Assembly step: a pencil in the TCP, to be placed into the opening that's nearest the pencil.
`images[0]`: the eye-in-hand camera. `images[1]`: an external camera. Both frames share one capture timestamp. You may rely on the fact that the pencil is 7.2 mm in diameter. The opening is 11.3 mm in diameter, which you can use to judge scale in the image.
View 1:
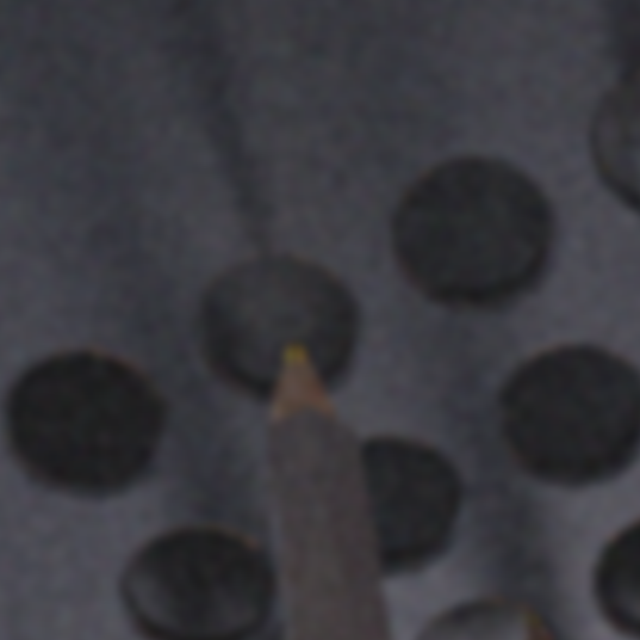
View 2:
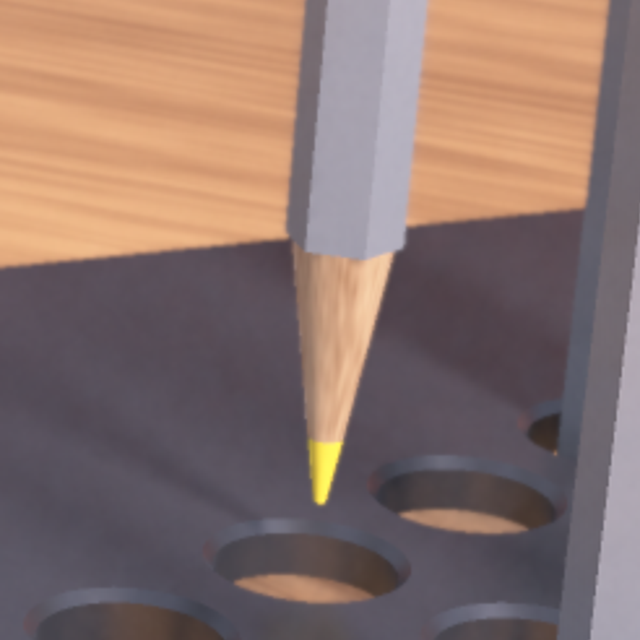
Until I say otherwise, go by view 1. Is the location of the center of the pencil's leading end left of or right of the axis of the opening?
Right
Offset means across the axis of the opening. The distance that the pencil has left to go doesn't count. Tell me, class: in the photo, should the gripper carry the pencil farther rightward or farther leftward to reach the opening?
It should carry it farther leftward.
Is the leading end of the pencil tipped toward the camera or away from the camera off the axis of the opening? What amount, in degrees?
0 degrees
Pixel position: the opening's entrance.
[280, 331]
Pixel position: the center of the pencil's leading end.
[293, 347]
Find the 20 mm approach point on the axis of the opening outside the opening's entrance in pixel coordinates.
[299, 453]
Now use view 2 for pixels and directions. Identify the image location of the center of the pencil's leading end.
[319, 500]
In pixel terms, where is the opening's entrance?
[306, 559]
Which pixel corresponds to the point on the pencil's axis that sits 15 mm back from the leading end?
[340, 270]
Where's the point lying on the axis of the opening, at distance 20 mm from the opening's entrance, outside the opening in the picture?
[335, 252]
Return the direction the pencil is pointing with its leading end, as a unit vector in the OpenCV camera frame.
[-0.04, 0.94, 0.34]
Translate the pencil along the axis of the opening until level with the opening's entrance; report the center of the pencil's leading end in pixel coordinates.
[314, 555]
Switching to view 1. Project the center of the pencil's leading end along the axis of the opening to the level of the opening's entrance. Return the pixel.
[290, 325]
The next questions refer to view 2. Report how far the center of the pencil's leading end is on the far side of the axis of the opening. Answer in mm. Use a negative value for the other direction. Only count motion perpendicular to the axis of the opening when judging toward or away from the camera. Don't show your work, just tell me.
+0.7
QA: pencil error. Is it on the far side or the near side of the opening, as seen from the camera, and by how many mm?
Far side, 0.7 mm
